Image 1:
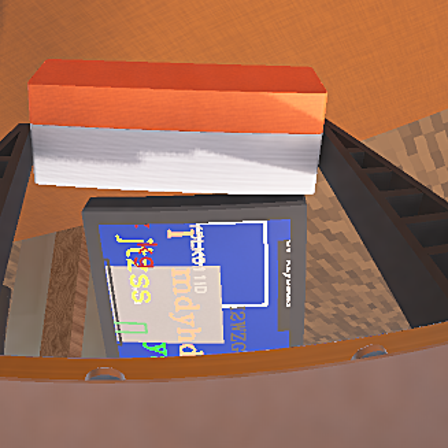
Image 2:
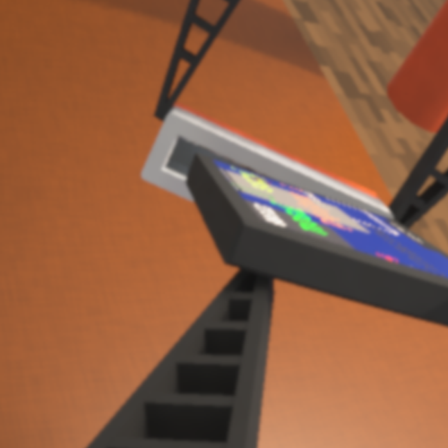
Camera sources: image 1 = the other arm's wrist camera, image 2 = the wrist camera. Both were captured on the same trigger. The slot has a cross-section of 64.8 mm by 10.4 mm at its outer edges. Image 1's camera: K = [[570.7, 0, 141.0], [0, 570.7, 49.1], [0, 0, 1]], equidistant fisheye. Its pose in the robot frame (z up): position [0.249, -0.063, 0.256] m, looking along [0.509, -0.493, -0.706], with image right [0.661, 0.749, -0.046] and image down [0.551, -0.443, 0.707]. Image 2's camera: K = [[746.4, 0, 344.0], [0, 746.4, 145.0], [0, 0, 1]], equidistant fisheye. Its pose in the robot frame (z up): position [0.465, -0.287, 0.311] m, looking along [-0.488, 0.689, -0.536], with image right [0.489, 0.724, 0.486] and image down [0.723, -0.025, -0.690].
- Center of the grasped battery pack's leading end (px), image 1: (192, 200)
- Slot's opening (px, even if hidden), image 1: (174, 172)
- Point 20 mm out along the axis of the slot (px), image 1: (172, 230)
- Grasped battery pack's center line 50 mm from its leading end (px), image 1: (203, 336)
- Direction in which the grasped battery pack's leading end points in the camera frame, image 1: [-0.10, -0.98, -0.18]
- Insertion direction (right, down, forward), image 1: [0.00, -0.96, -0.28]
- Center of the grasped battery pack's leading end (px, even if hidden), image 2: (291, 200)
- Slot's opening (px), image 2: (268, 197)
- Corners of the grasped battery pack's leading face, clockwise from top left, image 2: (197, 155), (387, 219), (378, 241), (188, 179)
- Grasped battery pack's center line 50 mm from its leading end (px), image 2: (340, 244)
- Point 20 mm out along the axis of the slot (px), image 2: (272, 214)
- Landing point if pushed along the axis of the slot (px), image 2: (289, 195)
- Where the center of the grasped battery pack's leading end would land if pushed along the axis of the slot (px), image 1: (193, 178)
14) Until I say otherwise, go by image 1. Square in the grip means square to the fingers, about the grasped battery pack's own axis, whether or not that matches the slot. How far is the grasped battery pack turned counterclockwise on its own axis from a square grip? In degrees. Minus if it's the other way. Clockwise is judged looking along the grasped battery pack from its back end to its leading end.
-21
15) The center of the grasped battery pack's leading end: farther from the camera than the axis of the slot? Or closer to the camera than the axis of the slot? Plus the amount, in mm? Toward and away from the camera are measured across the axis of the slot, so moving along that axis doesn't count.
Closer, 3 mm
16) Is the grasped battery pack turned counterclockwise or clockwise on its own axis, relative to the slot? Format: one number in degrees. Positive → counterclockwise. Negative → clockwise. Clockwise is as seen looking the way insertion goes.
+5
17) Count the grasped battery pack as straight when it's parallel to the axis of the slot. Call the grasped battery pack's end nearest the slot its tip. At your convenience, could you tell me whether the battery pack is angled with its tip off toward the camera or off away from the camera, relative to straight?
Away
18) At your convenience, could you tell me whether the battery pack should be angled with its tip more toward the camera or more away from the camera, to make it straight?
Toward
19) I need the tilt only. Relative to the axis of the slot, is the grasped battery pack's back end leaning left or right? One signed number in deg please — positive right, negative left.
+7
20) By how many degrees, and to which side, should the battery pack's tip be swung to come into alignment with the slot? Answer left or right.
7 degrees, right
